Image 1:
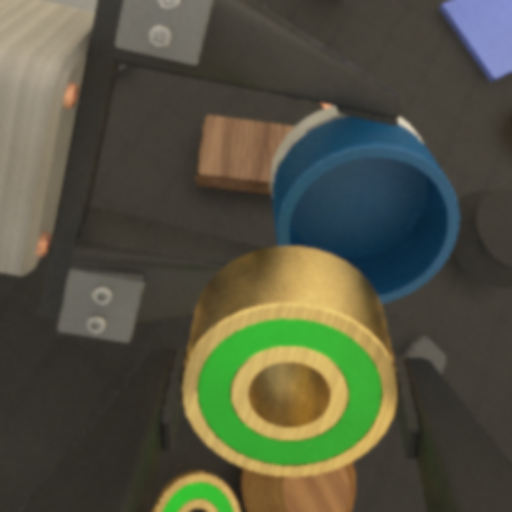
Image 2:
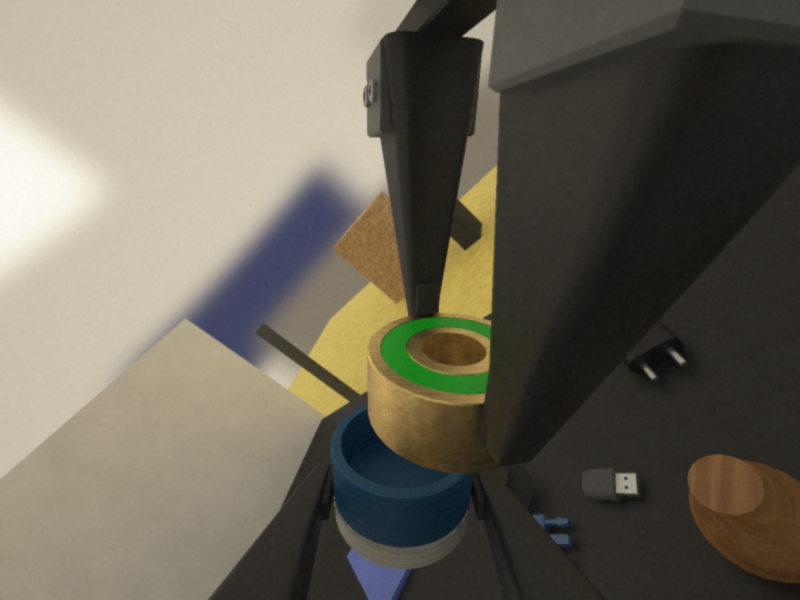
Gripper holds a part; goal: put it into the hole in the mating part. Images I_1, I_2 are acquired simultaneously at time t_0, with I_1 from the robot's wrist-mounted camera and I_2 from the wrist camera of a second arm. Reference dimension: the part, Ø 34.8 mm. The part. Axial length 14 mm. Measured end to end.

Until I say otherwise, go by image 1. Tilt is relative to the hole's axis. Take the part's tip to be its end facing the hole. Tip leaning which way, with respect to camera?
Away from the camera.

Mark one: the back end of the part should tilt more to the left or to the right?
right

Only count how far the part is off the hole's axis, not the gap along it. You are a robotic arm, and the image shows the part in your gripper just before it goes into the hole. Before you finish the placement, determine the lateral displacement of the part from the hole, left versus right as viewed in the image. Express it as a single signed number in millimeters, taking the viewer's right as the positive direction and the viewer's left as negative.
-20.0 mm
